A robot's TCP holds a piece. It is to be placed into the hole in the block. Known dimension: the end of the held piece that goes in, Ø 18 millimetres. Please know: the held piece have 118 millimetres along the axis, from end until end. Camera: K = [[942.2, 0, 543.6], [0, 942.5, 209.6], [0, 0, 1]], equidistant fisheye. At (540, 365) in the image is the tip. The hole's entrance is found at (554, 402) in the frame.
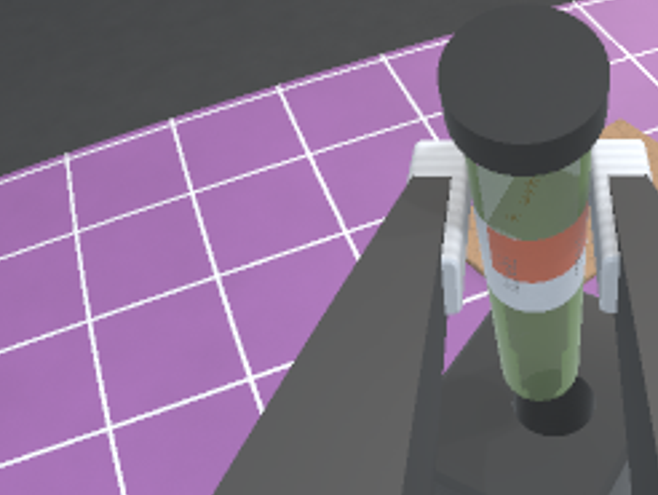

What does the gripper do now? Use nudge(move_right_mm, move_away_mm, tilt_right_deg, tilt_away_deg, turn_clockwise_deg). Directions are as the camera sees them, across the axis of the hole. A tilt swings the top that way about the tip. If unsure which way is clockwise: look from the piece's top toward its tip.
nudge(3.3, -2.7, 1, 19, 0)
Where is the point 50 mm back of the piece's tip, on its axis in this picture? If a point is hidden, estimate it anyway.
(535, 283)
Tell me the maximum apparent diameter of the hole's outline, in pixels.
82 px
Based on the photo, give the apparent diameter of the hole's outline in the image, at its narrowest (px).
67 px
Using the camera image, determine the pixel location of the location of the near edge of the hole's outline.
(554, 436)
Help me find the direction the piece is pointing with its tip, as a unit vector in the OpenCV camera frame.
[0.01, 0.46, 0.89]
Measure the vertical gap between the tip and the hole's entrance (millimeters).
11.4 mm
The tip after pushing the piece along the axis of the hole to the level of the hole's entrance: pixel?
(540, 393)
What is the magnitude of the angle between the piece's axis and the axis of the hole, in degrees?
19°
